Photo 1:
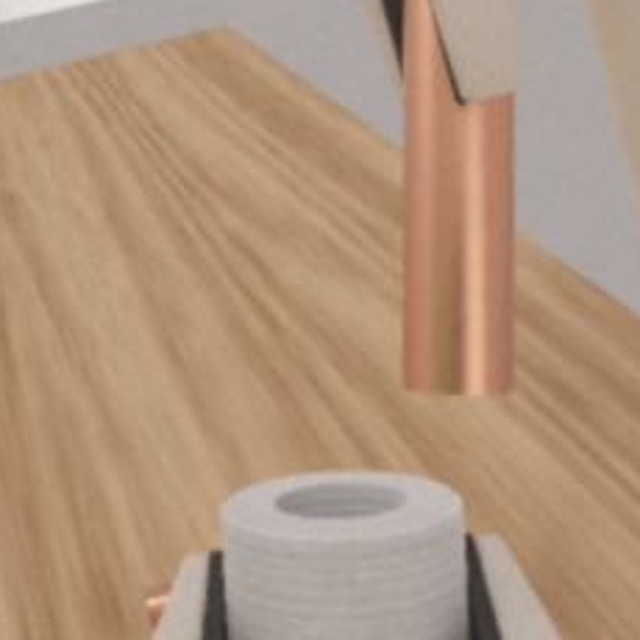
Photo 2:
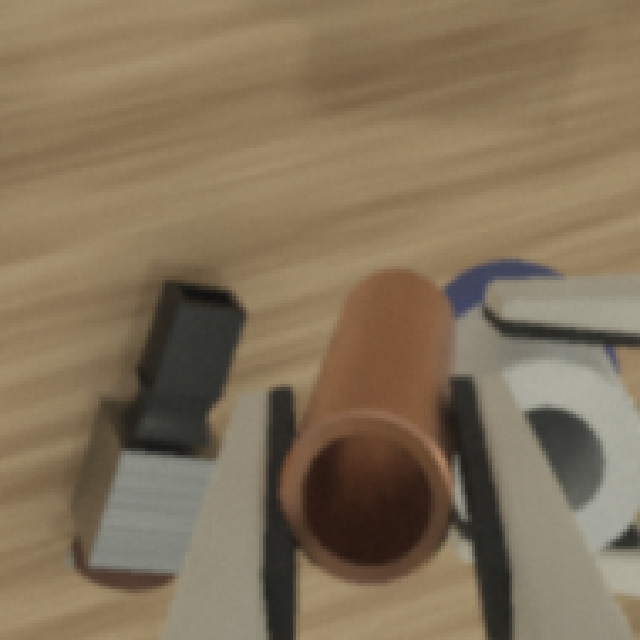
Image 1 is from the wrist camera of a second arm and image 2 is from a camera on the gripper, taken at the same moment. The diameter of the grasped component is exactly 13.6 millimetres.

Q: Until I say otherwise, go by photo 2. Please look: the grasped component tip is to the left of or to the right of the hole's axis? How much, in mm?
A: 13.9 mm left

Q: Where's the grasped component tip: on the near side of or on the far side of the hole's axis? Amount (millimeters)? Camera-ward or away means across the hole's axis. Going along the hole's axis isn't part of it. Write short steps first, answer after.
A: Photo 2: tip at (397, 326), hole at (547, 462)
Photo 1: tip at (458, 389), hole at (340, 499)
Let g be the gap along the axis, d the offset away from photo 2's camera, and s the offset to the right in photo 2
s ≈ -13.9 mm
In photo 2 it looks -18.7 mm out along the axis: 0.4 g + 0.91 d + 0.09 s = -18.7
In photo 1 it looks 12.5 mm out along the axis: 0.97 g - 0.1 d - 0.24 s = 12.5
Solving: g = 7.1 mm, d = -22.3 mm
=> 22.3 mm to the near side

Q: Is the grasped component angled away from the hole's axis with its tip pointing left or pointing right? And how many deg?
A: 3° right

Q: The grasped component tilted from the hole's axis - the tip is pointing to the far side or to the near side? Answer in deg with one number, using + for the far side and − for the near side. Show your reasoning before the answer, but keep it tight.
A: Tip at (397, 326)
50 mm back along its center line: (371, 473)
If it were straight, that would be at (414, 523)
The difference has a component of 55.8 px to the near side
At about 12.16 px/mm, that's 55.8 / 12.16 = 4.6 mm
Its tail end leans asin(4.6 / 50) = 5° that way, so its tip points to the far side
=> 5
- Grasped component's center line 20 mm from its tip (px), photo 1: (458, 226)
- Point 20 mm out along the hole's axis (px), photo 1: (329, 309)
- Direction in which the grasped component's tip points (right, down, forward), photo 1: [-0.01, 1.00, -0.08]
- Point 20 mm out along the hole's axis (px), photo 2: (573, 540)
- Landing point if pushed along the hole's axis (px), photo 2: (395, 308)
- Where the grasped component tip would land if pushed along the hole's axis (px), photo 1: (461, 447)
